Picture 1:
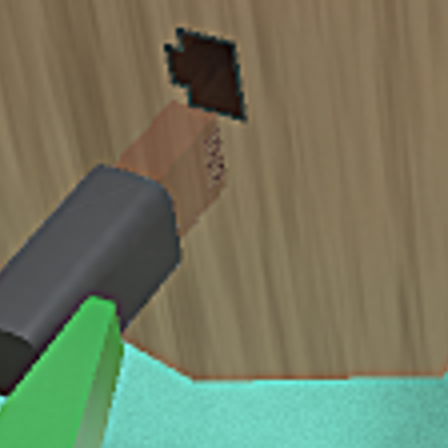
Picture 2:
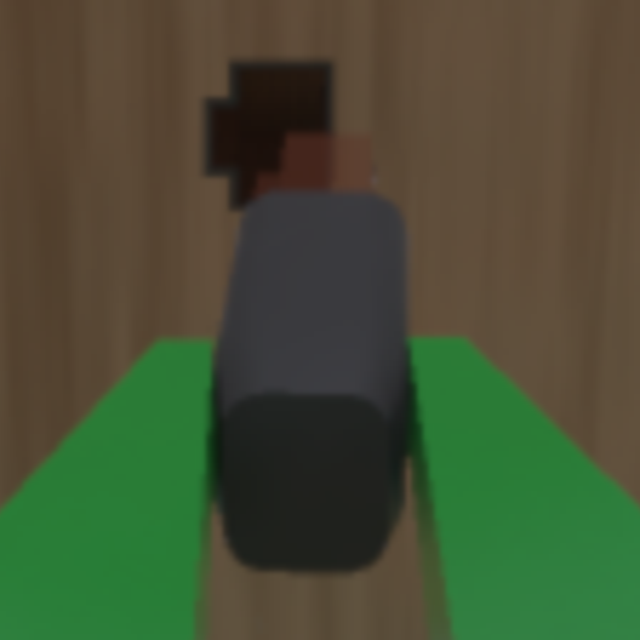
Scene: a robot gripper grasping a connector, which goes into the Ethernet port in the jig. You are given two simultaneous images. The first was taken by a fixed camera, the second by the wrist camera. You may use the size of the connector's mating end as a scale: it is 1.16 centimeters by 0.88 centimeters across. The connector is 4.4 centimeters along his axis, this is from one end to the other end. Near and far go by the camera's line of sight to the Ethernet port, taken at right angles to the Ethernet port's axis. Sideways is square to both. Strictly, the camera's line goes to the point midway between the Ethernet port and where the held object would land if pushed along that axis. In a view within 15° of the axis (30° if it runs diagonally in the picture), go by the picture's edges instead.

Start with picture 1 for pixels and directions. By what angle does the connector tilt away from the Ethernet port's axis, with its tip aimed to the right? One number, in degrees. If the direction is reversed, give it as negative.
4

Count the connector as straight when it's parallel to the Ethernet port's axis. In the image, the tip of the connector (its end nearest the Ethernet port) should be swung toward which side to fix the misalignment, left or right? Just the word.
left

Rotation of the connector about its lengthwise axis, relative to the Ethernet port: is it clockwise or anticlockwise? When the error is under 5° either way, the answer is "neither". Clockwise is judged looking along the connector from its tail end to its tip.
neither

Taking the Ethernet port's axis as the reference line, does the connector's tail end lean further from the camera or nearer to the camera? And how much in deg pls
0°

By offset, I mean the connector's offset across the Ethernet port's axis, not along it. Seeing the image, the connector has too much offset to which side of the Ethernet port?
The right

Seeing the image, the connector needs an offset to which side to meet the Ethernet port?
The left

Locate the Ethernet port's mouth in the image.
(211, 75)

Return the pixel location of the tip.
(200, 142)

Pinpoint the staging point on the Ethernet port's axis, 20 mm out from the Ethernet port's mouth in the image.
(139, 175)

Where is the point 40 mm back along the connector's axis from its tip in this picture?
(27, 342)

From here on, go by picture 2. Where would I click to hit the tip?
(330, 203)

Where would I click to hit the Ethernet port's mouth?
(281, 137)

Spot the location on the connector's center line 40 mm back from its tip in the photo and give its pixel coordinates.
(308, 450)

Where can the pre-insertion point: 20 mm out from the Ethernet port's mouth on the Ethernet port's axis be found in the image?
(282, 242)

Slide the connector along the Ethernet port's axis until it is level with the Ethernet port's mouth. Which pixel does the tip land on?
(326, 148)

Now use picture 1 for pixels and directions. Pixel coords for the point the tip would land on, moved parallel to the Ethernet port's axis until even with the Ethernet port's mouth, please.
(238, 87)
